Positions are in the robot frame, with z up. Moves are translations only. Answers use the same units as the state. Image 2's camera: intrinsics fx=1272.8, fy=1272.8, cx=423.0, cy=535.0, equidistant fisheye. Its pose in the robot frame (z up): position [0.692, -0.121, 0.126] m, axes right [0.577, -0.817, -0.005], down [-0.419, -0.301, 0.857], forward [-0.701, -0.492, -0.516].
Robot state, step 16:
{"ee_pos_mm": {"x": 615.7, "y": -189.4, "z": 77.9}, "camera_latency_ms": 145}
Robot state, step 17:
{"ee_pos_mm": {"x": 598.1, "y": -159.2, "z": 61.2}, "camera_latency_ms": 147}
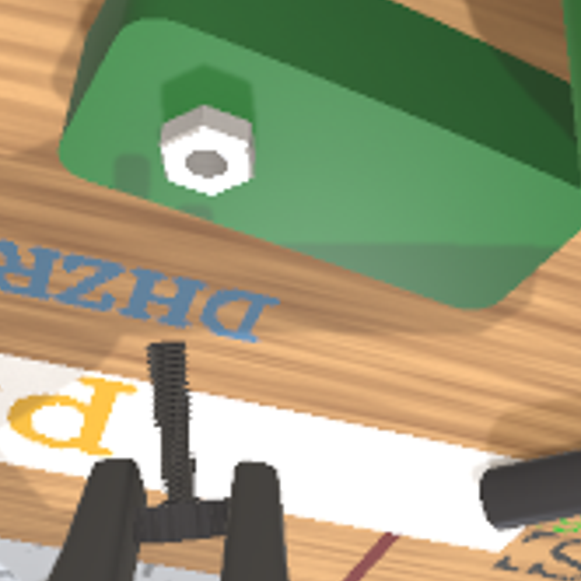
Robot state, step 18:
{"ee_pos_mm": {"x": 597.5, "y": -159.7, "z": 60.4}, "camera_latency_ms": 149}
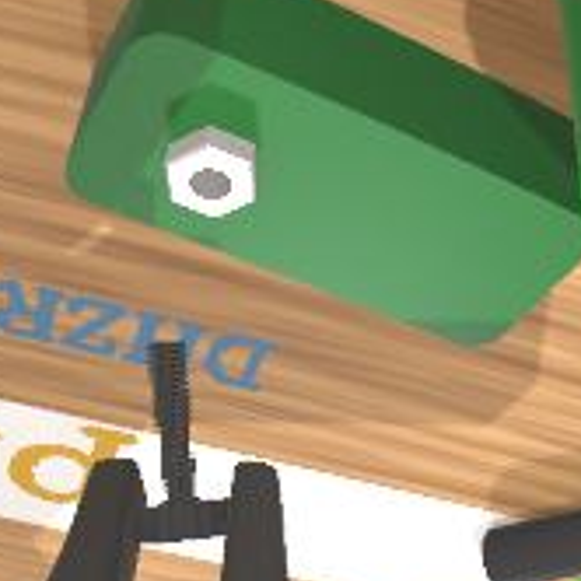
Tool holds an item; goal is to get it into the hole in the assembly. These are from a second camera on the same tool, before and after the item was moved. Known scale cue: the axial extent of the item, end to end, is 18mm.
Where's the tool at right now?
{"x": 597.5, "y": -159.7, "z": 60.4}

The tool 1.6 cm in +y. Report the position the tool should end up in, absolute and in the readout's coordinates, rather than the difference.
{"x": 597.5, "y": -143.7, "z": 60.4}
